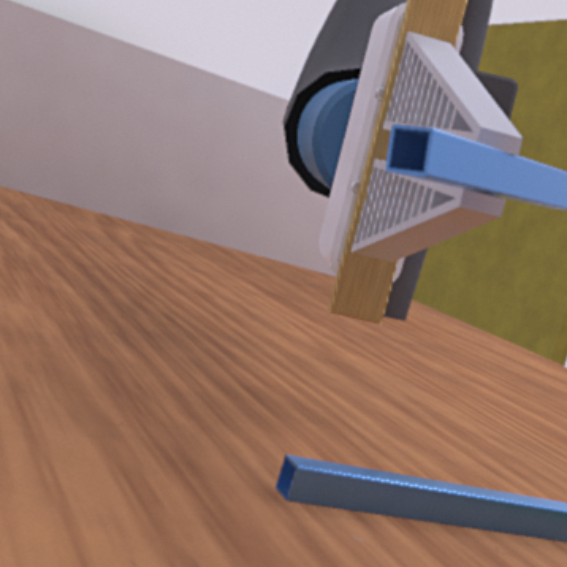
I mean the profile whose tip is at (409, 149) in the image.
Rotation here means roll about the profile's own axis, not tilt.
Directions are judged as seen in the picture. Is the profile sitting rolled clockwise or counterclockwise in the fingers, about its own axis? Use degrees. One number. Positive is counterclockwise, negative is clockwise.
7
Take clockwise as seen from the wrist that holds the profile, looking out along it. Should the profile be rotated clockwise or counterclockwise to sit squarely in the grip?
Counterclockwise
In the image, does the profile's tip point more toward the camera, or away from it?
Toward
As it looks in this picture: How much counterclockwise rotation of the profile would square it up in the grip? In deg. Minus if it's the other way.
-7
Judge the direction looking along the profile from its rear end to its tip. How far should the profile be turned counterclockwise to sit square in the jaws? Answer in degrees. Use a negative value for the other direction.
7
